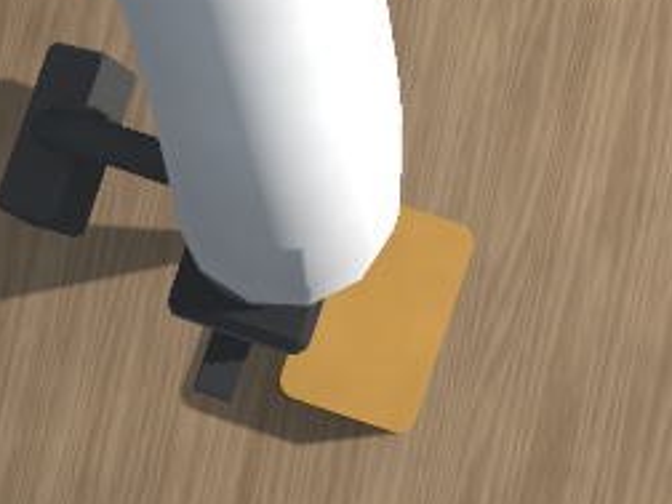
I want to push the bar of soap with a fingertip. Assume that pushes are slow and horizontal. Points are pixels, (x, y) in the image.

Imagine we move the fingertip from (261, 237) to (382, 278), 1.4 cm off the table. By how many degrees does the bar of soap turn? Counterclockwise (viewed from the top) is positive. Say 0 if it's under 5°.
-22
